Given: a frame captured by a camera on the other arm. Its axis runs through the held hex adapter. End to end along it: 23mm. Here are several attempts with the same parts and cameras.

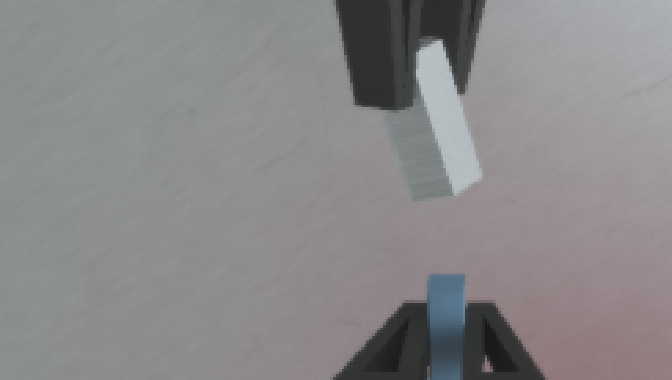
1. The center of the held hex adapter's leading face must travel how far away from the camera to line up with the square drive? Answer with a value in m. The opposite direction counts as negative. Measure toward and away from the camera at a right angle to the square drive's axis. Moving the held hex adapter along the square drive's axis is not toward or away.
-0.0036
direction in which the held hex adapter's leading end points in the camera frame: [0.27, 0.87, 0.41]
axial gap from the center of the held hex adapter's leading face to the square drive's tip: 0.0164 m

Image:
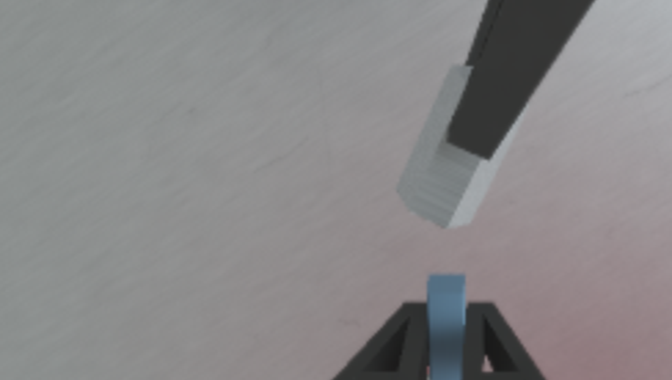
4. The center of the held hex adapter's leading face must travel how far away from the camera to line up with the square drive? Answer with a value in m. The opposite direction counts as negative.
-0.0031
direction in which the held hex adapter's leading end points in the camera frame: [-0.43, 0.80, 0.41]
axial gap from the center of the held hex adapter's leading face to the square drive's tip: 0.0128 m

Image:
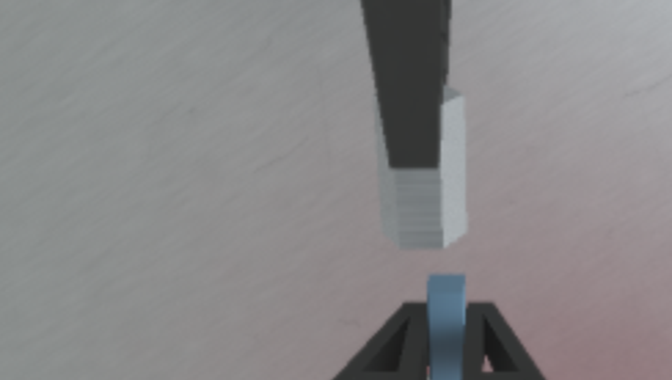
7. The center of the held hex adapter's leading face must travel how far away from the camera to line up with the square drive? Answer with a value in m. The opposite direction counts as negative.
0.0025
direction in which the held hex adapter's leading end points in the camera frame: [0.00, 0.89, 0.46]
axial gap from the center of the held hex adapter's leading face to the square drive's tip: 0.0108 m
